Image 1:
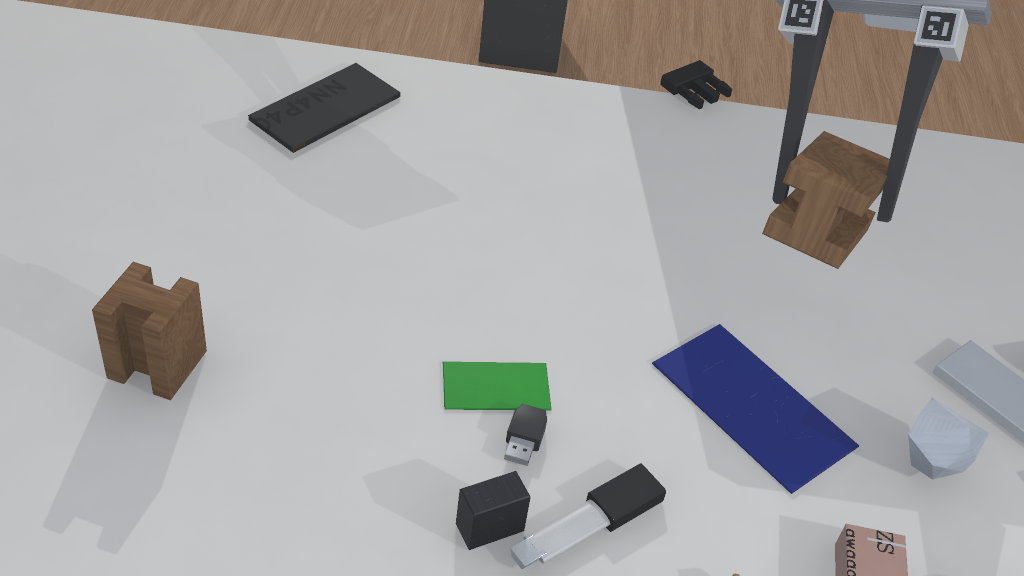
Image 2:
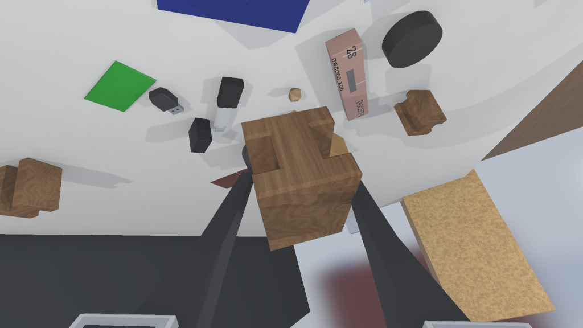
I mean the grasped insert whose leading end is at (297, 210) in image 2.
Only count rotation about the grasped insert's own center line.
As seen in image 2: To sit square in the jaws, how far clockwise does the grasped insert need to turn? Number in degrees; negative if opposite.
16

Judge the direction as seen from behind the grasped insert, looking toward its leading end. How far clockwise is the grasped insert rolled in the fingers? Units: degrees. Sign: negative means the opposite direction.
-16

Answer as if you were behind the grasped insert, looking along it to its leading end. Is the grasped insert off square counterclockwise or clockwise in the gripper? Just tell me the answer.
Counterclockwise

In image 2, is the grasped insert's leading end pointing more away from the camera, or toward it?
Away

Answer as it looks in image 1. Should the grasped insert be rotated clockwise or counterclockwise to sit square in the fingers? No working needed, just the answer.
Counterclockwise
